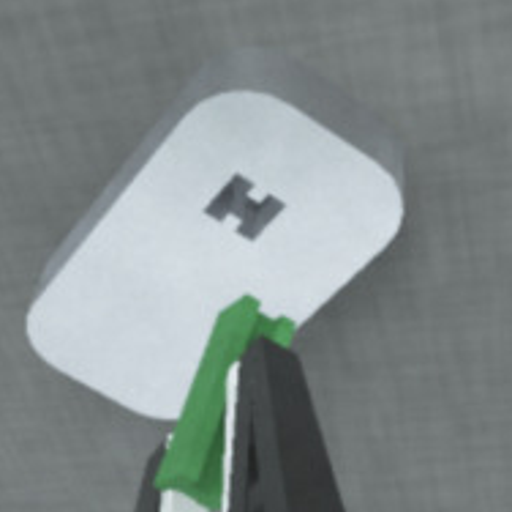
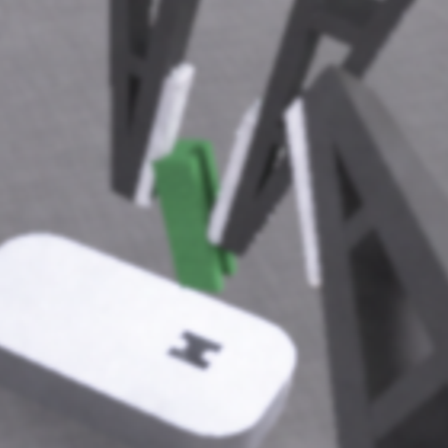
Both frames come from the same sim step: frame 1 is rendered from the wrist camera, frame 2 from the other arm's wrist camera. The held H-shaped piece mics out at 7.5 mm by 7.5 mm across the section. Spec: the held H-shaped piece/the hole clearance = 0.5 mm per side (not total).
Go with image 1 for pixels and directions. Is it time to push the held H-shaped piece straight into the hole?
No. Swing the held H-shaped piece's back end 9° right and 17° toward the camera, pivoting on its tip. Shift the held H-shaped piece 4.3 mm left. Then guide it straight in.
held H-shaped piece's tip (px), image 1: (257, 317)
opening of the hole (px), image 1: (244, 208)
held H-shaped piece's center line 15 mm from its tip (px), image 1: (220, 419)
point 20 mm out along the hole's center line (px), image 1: (225, 306)
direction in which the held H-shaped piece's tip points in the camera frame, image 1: [0.32, -0.85, 0.43]
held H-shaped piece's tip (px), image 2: (208, 279)
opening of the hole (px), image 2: (195, 349)
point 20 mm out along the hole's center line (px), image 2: (207, 267)
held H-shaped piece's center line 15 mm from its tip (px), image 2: (192, 204)
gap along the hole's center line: 20.8 mm
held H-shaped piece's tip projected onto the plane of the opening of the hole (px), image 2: (194, 365)
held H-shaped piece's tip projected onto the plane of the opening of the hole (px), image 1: (274, 214)
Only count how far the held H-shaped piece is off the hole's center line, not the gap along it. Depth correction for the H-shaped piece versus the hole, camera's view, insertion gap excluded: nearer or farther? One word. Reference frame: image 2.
farther
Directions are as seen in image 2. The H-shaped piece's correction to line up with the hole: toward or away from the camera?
Away
